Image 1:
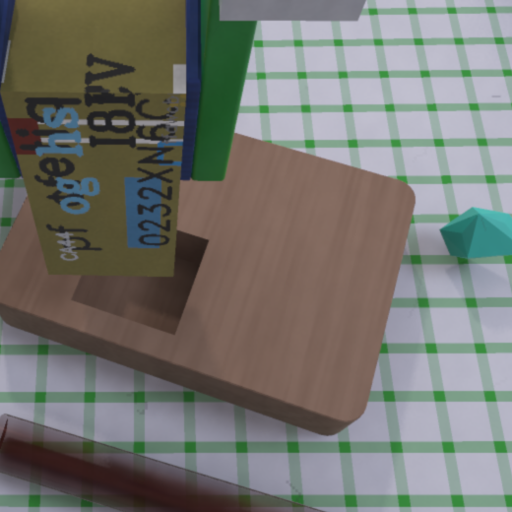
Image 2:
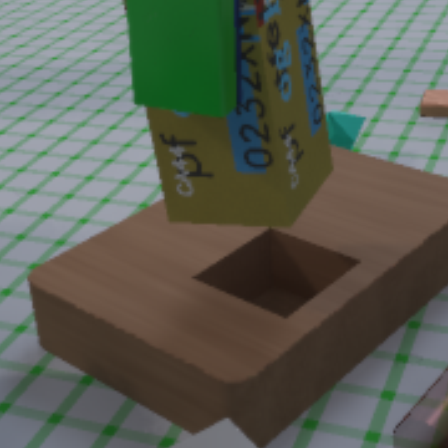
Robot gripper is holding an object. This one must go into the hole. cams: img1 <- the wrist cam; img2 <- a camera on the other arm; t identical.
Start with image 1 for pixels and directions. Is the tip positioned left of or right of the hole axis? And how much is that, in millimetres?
5.9 mm left
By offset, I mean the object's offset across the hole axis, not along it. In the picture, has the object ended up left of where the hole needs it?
Yes
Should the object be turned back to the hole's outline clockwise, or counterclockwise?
clockwise
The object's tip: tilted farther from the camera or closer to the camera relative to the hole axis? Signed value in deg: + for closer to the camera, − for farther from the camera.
5.5
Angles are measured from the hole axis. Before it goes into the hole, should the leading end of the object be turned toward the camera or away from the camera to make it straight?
away
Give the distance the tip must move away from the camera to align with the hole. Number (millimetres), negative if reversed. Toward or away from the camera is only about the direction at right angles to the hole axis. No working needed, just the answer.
-2.4
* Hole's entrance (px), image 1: (141, 269)
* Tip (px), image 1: (113, 223)
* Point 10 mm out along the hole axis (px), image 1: (140, 253)
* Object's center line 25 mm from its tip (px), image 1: (108, 153)
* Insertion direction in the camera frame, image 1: [0.02, 0.39, 0.92]
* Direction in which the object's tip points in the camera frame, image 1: [0.02, 0.47, 0.88]
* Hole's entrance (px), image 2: (277, 269)
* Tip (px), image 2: (253, 195)
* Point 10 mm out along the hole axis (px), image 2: (274, 231)
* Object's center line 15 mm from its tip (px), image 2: (242, 131)
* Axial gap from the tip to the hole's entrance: 22.1 mm
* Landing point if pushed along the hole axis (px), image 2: (260, 282)
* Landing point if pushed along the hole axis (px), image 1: (117, 262)
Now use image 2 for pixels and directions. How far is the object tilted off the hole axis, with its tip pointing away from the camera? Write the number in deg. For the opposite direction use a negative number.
-2.4
